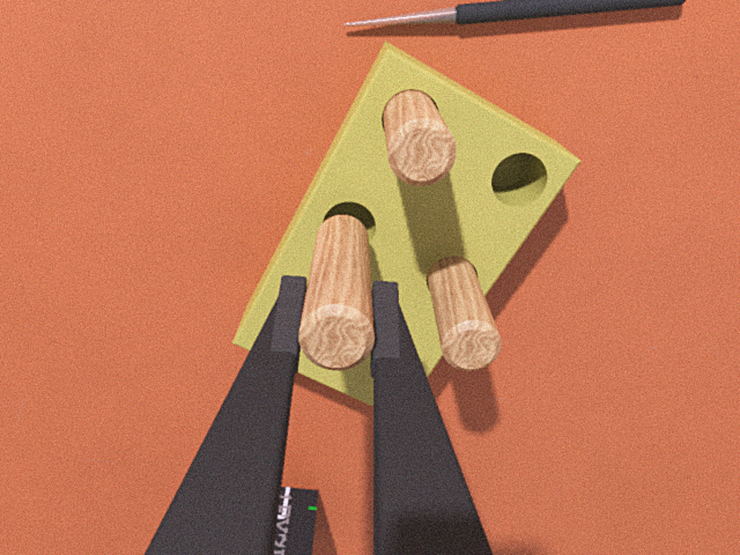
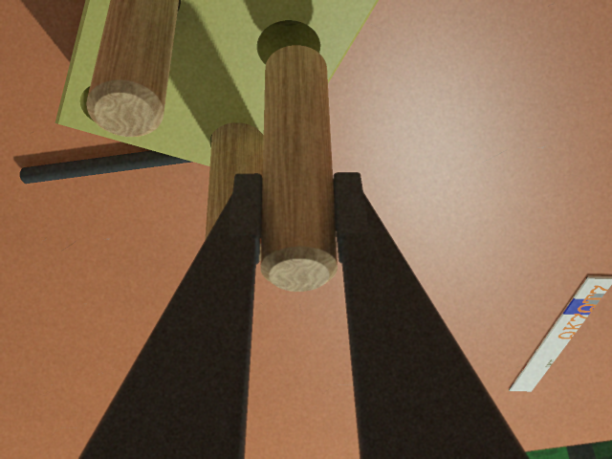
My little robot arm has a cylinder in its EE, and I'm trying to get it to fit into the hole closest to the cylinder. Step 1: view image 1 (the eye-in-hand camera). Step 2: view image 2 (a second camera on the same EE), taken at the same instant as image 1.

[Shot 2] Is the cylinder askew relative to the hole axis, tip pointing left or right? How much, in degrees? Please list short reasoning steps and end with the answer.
Tip at (296, 65)
50 mm back along its center line: (298, 200)
If it were straight, that would be at (301, 195)
The difference has a component of 3.5 px left
At about 4.05 px/mm, that's 3.5 / 4.05 = 0.9 mm
Its rear end leans asin(0.9 / 50) = 1° that way, so its tip points right
Answer: Right, 1 degree
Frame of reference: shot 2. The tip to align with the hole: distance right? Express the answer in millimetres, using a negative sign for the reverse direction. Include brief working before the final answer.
Tip at (296, 65), hole at (288, 47)
Gap along the axis ≈ 9.4 mm
Pushed straight in, it lands at (295, 45)
Its miss has a component of 6.6 px right
Scale that way ≈ 3.36 px/mm
Offset = 6.6 / 3.36 = 2.0 mm
Answer: -2.0
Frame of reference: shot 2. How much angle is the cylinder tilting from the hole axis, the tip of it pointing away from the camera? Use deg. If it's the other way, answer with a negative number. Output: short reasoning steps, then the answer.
Tip at (296, 65)
50 mm back along its center line: (298, 200)
If it were straight, that would be at (301, 195)
The difference has a component of 5.0 px farther from the camera
At about 2.67 px/mm, that's 5.0 / 2.67 = 1.9 mm
Its rear end leans asin(1.9 / 50) = 2° that way, so its tip points closer to the camera
Answer: -2
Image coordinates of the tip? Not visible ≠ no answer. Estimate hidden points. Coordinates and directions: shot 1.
(342, 238)
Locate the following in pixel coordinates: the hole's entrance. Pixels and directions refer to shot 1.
(349, 227)
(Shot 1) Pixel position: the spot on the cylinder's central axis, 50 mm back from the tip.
(338, 301)
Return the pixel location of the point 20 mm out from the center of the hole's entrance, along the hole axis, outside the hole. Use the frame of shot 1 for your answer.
(347, 248)
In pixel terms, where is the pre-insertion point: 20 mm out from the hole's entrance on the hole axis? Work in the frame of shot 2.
(290, 91)
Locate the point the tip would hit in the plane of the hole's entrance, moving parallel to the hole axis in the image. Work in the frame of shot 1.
(343, 228)
